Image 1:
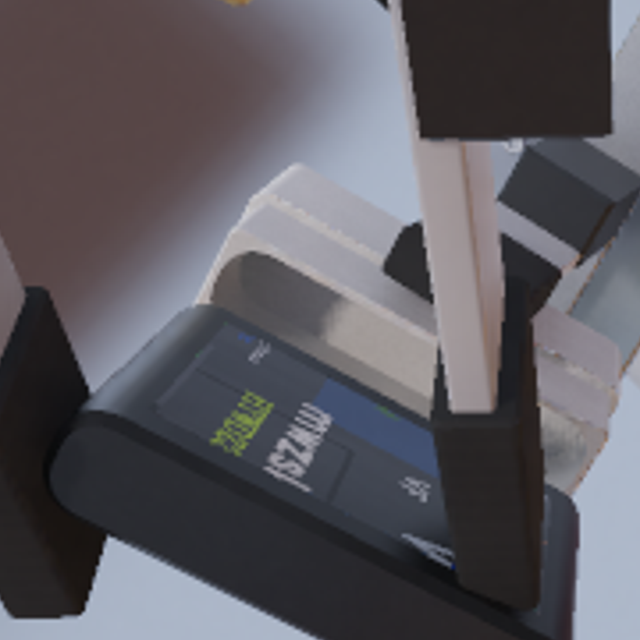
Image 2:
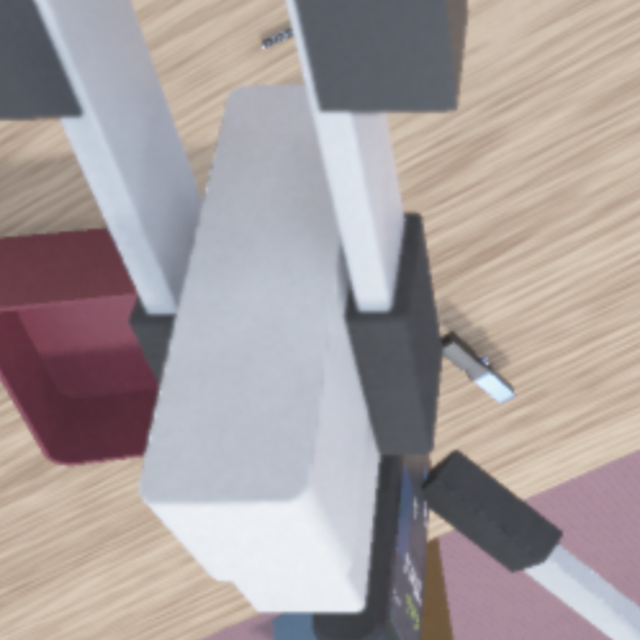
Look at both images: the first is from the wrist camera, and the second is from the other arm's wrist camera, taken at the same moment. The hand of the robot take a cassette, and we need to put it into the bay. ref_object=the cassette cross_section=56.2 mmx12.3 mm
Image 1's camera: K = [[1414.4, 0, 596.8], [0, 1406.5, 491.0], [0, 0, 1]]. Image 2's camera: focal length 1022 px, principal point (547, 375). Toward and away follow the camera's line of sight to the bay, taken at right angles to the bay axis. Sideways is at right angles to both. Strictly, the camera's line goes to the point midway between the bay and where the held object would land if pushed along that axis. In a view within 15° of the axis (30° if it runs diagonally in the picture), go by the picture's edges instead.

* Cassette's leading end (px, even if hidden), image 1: (376, 438)
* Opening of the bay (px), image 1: (402, 378)
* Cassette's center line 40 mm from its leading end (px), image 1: (313, 581)
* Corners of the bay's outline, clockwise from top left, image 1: (237, 237), (599, 437), (554, 509), (197, 317)
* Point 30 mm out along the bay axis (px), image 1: (366, 455)
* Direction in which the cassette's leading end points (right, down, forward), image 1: [0.01, -0.39, 0.92]
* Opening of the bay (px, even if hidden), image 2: (332, 425)
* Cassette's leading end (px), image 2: (361, 489)
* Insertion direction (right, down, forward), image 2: [-0.03, -0.52, -0.86]
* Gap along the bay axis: 23.9 mm
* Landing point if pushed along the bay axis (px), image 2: (332, 424)
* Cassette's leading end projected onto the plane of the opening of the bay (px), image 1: (403, 379)

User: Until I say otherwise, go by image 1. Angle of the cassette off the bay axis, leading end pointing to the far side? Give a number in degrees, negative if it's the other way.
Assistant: 0.1

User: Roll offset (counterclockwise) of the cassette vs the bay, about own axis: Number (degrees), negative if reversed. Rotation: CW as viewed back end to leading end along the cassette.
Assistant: 0.0

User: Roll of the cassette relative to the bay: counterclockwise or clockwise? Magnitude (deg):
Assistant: 0.0 deg

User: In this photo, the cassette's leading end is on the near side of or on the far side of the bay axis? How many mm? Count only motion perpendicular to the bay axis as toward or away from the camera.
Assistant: 0.0 mm

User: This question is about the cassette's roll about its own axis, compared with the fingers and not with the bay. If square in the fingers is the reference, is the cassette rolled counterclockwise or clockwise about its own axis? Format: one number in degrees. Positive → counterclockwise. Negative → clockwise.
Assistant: -31.9
